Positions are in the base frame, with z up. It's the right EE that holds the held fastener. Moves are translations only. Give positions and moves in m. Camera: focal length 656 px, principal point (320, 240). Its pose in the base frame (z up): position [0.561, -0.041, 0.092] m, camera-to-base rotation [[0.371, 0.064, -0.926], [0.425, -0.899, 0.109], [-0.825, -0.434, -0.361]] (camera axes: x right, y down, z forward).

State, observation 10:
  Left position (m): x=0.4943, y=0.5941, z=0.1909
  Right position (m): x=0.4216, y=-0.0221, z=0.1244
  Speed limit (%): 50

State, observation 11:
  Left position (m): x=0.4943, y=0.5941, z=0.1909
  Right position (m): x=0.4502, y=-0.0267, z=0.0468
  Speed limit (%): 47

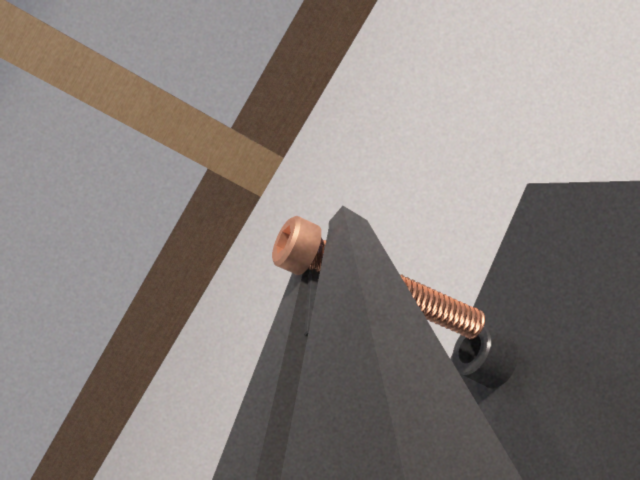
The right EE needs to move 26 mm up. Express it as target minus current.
x=0.0000, y=0.0000, z=0.0260
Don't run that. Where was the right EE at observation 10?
x=0.4216, y=-0.0221, z=0.1244
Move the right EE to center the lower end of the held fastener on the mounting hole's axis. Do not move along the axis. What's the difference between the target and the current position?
x=-0.0042, y=-0.0043, z=0.0000
